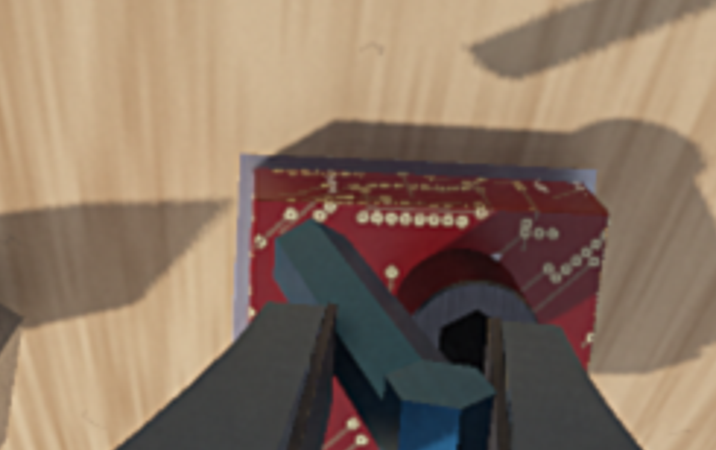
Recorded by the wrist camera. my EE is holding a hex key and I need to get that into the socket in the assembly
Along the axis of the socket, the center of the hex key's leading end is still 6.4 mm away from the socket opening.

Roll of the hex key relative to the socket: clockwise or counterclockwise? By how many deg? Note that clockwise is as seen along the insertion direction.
0°
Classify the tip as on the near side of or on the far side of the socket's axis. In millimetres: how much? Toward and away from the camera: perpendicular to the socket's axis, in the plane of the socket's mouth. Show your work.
Tip at (308, 254), socket at (473, 347)
Gap along the axis ≈ 6.4 mm
Pushed straight in, it lands at (305, 235)
Its miss has a component of 157.3 px to the near side
Scale that way ≈ 8.4 px/mm
Offset = 157.3 / 8.4 = 18.7 mm
Final answer: Near side, 18.7 mm
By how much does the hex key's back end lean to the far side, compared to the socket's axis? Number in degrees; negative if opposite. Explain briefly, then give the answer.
Tip at (308, 254)
30 mm back along its center line: (395, 378)
If it were straight, that would be at (327, 375)
The difference has a component of 25.7 px to the far side
At about 11.0 px/mm, that's 25.7 / 11.0 = 2.3 mm
Its back end leans asin(2.3 / 30) = 4° that way, so its tip points to the near side
Final answer: 4
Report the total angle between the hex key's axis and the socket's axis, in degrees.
11°
